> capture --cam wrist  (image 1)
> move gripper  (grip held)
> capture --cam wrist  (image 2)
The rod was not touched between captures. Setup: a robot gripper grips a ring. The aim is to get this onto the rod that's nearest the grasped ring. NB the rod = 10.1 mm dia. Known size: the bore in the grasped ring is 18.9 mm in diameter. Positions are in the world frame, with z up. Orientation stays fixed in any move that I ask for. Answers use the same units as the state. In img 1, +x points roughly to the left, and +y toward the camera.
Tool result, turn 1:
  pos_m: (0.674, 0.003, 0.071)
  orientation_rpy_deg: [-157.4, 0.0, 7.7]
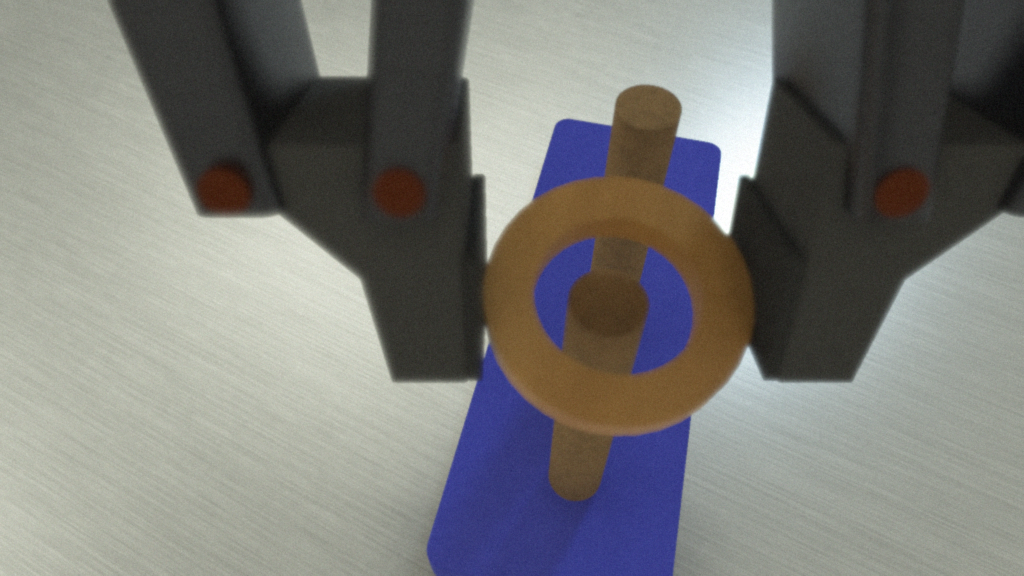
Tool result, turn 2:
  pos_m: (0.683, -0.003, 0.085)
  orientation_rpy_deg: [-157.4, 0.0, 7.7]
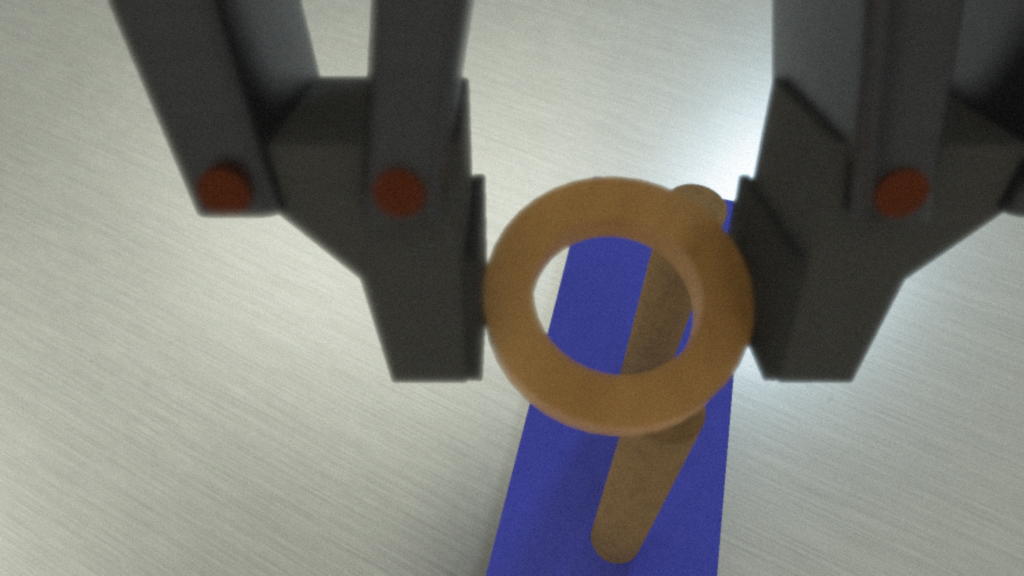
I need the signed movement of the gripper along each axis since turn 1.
(0.009, -0.006, 0.014)

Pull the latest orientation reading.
[-157.4, 0.0, 7.7]
